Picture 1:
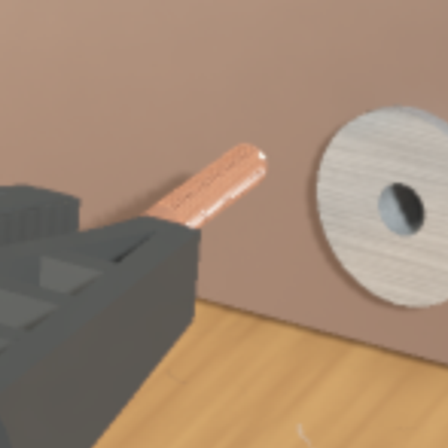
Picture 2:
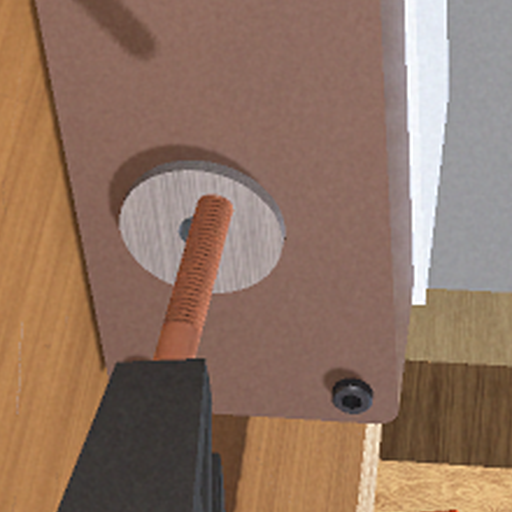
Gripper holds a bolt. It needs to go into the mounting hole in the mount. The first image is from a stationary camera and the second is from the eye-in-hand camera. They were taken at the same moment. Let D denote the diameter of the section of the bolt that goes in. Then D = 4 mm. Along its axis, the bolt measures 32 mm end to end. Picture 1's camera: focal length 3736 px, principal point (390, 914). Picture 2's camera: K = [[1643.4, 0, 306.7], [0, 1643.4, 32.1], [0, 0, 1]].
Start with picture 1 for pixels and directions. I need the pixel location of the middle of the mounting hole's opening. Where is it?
(401, 209)

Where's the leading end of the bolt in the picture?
(248, 163)

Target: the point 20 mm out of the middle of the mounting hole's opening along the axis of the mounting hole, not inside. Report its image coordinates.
(283, 274)

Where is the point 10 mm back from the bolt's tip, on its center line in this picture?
(198, 200)

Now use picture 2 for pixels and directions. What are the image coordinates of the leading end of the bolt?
(215, 205)

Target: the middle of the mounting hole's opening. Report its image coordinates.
(200, 233)

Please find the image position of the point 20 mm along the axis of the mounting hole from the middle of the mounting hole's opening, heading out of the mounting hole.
(163, 365)

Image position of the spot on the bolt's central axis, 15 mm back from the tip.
(184, 320)

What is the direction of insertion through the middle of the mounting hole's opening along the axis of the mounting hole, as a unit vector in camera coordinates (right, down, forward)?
[0.14, -0.58, 0.80]

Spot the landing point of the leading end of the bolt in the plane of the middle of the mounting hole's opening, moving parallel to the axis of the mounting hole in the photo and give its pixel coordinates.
(229, 155)

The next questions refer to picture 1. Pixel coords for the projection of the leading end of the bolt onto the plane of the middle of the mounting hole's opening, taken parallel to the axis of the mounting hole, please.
(297, 139)

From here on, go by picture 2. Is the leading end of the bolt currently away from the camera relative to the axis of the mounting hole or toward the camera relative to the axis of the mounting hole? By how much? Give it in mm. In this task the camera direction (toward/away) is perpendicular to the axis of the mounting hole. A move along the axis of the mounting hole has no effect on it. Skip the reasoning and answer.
toward, 12.4 mm

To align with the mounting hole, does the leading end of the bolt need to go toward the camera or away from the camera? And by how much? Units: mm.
away, 12.4 mm

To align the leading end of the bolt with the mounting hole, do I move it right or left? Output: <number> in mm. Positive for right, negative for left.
-0.7

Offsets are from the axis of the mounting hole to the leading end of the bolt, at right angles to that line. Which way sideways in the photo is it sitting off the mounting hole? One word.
right

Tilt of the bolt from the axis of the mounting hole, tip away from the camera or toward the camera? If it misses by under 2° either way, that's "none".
toward
